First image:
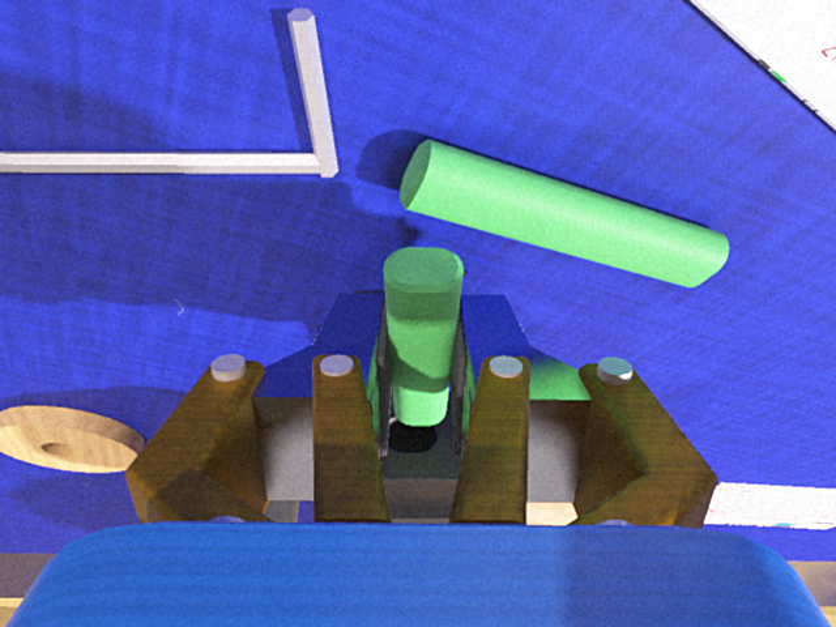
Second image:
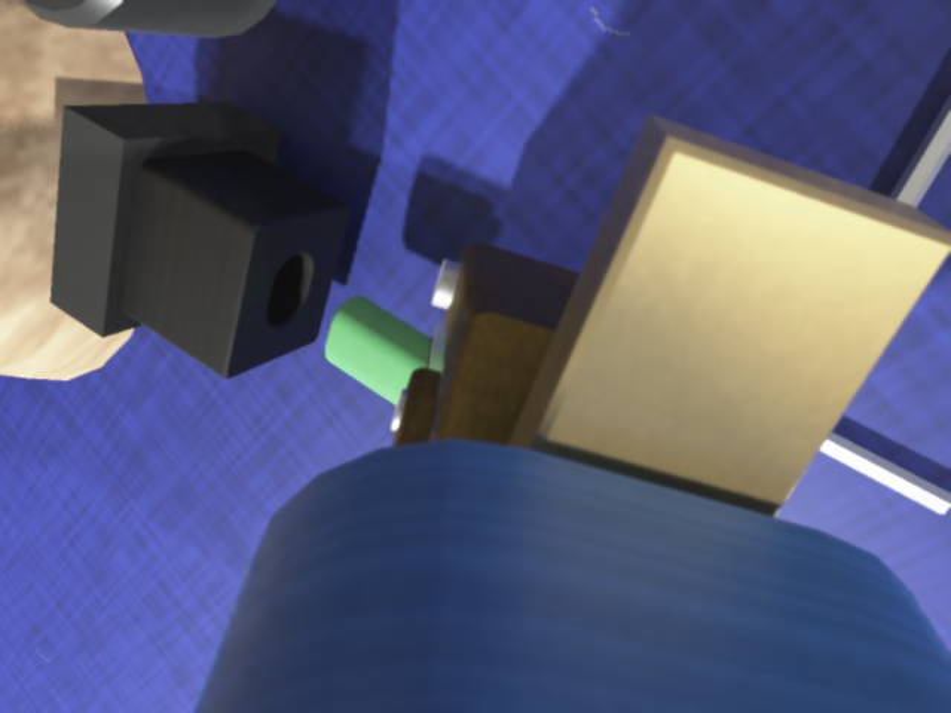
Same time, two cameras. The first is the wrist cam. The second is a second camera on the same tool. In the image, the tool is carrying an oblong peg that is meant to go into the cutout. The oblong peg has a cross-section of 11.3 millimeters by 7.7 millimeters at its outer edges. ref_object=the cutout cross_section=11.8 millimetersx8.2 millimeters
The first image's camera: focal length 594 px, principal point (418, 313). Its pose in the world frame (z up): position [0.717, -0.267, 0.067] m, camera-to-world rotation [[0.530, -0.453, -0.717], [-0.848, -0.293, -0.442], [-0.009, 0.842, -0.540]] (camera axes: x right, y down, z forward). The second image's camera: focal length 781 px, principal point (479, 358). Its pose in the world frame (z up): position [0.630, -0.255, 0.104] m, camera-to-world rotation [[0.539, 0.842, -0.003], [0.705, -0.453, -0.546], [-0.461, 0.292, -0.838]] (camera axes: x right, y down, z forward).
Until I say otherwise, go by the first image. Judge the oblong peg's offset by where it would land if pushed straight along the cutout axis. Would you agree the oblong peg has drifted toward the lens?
No

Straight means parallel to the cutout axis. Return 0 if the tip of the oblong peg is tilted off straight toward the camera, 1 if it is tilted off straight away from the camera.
1

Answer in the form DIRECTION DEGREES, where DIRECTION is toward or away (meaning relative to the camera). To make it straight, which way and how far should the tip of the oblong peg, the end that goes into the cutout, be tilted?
toward 2

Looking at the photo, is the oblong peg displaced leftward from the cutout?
No

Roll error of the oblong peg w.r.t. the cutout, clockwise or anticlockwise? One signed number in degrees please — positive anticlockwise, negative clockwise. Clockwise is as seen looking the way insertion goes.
0
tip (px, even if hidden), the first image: (420, 409)
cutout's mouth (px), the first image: (410, 433)
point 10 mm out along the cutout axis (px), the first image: (410, 416)
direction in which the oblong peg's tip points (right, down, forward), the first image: [-0.01, 0.51, 0.86]
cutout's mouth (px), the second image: (290, 291)
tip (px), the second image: (342, 326)
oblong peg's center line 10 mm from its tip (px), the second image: (394, 359)
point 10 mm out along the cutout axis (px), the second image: (343, 322)
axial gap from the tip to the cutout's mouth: 8.7 mm
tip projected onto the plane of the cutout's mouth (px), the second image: (297, 299)
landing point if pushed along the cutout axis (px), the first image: (419, 424)

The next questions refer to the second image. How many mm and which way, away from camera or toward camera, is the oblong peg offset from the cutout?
3.0 mm away from the camera.

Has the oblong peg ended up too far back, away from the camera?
Yes
